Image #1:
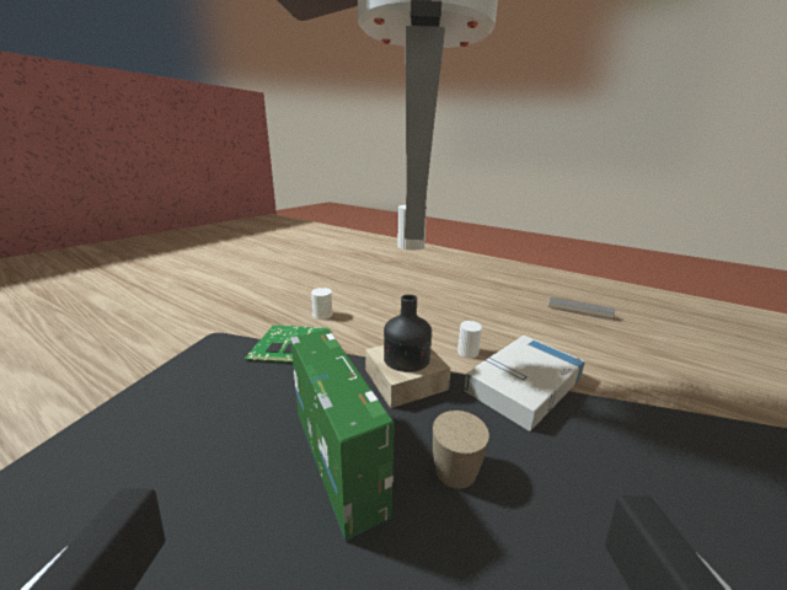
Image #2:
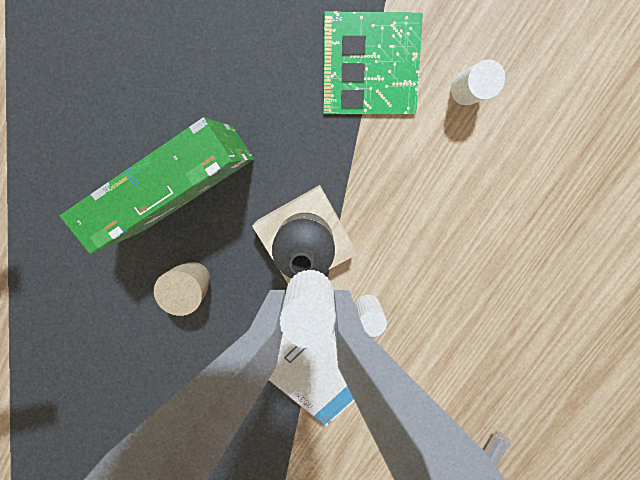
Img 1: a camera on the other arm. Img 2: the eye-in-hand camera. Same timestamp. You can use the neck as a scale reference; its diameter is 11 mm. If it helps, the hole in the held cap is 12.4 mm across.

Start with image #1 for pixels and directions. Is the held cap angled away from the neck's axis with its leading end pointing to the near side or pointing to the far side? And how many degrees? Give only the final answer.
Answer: 0°
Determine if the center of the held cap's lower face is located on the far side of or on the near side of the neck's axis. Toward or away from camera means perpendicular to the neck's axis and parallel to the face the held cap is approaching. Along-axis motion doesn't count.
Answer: Far side
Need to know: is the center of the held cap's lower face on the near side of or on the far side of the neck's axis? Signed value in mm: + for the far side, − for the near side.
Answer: 4.9
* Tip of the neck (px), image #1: x=409, y=297
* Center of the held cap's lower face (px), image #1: x=411, y=246
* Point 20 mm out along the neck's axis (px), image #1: x=410, y=268
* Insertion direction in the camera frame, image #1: [-0.03, 0.93, 0.38]
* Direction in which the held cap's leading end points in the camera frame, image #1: [-0.02, 0.93, 0.37]
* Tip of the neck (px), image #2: x=301, y=264
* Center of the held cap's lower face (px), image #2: x=310, y=292
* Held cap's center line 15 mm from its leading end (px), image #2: x=309, y=308
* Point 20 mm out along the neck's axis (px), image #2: x=298, y=280
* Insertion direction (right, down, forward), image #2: [0.00, -0.24, 0.97]
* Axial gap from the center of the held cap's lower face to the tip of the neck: 33.1 mm
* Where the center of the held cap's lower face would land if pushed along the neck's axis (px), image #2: x=311, y=264
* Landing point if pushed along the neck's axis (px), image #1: x=409, y=294
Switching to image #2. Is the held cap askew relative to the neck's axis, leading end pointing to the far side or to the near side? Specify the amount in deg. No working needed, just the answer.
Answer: 1° to the far side
